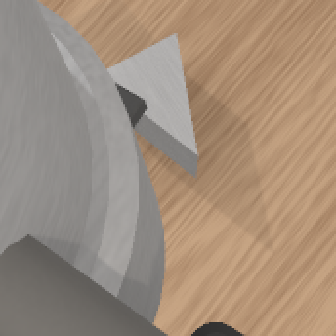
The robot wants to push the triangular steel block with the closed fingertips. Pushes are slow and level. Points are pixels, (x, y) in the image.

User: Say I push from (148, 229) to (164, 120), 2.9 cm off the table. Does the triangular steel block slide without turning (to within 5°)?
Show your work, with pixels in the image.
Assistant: In the image, it goes mostly up.
The center of mass is at (156, 101). Projected to the push's height, it's at (156, 90).
The push's line passes right of the center of mass.
Pushing up, right of the center of mass, turns it counterclockwise.
Answer: No
